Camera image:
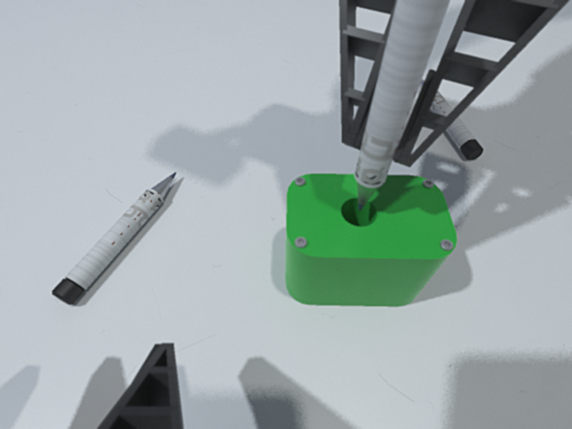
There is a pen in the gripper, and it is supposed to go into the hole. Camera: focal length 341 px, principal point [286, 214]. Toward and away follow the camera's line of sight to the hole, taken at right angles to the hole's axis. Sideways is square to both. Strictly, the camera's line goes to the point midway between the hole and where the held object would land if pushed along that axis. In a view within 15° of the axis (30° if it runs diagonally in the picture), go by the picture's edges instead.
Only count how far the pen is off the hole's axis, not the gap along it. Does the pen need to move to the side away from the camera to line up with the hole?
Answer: No
